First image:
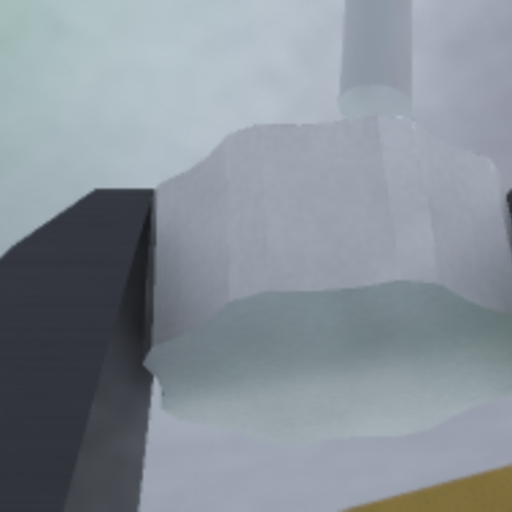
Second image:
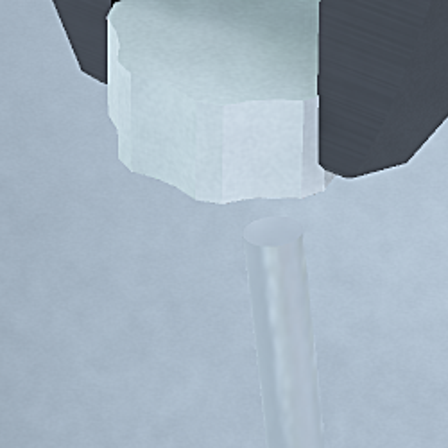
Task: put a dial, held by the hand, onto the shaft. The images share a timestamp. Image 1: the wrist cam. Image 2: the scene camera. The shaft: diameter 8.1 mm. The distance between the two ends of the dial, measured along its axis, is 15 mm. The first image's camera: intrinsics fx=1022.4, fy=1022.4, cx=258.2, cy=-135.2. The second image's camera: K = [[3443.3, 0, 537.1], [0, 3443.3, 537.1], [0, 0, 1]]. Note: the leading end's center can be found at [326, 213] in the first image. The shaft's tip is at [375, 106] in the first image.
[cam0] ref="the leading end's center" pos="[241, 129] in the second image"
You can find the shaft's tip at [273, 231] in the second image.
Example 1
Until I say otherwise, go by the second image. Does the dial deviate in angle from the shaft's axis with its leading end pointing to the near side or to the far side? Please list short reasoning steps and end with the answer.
If it were straight, the dial would be seen about 62° from end-on
It's seen about 56° from end-on
Its rear end leans 62 - 56 = 6° to the near side, so its leading end points to the far side
=> Far side

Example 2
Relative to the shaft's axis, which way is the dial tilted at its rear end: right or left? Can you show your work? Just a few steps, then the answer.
Leading end at [241, 129]
10 mm back along its center line: [242, 65]
If it were straight, that would be at [233, 61]
The difference has a component of 8.4 px right
At about 7.69 px/mm, that's 8.4 / 7.69 = 1.1 mm
Its rear end leans asin(1.1 / 10) = 6° that way, so its leading end points left
=> Right

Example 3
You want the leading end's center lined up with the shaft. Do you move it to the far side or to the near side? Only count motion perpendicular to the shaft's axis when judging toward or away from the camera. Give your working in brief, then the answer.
The second image: leading end at [241, 129], shaft at [273, 231]
The first image: leading end at [326, 213], shaft at [375, 106]
Let g be the gap along the axis, d the offset away from the second image's camera, and s the offset to the right in the second image
s ≈ -2.7 mm
In the second image it looks 13.7 mm out along the axis: 0.87 g + 0.49 d = 13.7
In the first image it looks 10.6 mm out along the axis: 0.82 g - 0.43 d - 0.37 s = 10.6
Solving: g = 13.7 mm, d = 3.7 mm
=> Near side
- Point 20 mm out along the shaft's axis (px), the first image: [369, 283]
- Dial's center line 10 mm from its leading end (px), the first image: [335, 313]
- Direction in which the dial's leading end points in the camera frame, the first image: [-0.04, -0.67, 0.74]
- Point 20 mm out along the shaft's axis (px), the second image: [258, 97]
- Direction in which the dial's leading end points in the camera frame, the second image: [-0.07, 0.76, 0.65]
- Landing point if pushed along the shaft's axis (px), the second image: [251, 219]
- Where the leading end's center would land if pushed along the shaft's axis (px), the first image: [334, 98]

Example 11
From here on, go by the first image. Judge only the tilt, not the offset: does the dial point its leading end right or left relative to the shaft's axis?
Left

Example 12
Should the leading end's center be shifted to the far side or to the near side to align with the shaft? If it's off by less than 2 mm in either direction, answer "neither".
neither
